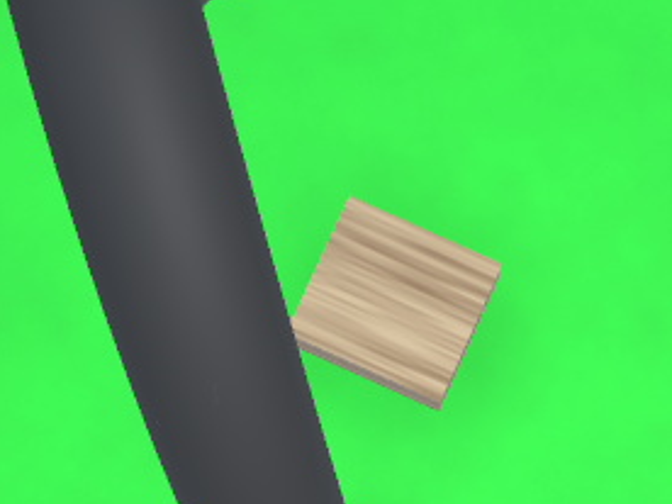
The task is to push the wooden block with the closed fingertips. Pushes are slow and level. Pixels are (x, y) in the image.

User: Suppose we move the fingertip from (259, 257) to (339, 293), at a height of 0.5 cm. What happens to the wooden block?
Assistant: It slides along with almost no turn.
